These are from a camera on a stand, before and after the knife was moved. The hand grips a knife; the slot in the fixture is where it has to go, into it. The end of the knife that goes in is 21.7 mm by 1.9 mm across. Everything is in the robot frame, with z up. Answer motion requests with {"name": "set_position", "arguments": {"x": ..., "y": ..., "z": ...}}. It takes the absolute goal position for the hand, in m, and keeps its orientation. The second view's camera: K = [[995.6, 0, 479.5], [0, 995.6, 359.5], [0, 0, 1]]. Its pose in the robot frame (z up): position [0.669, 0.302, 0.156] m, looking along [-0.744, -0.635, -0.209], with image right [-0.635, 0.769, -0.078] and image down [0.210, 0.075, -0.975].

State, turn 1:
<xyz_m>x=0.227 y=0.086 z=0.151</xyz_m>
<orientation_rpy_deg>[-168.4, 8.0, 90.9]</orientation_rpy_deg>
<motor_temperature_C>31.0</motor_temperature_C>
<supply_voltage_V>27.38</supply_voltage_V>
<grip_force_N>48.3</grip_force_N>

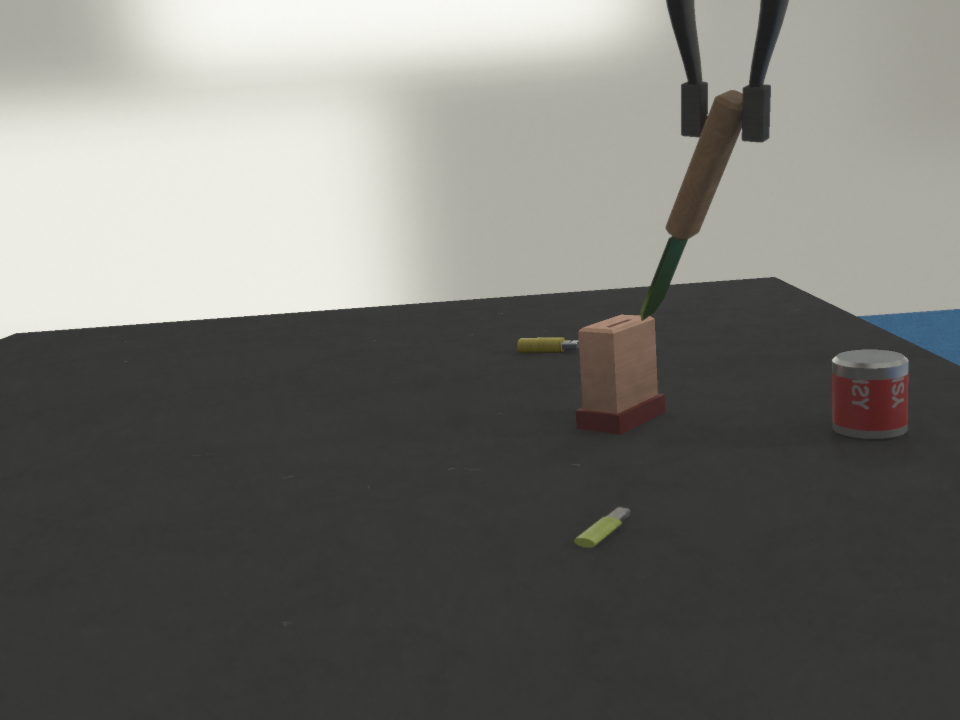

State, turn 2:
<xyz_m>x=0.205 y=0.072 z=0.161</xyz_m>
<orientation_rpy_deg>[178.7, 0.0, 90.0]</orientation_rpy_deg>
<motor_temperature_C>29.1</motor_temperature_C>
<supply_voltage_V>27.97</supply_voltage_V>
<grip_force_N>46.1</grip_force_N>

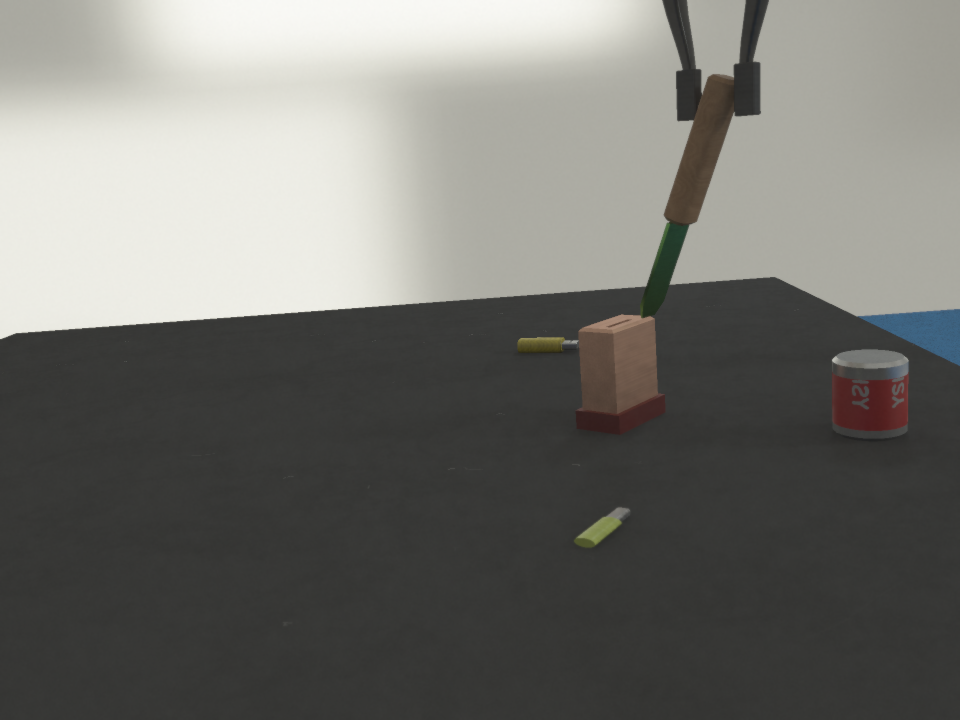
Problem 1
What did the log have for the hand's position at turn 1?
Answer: x=0.227 y=0.086 z=0.151
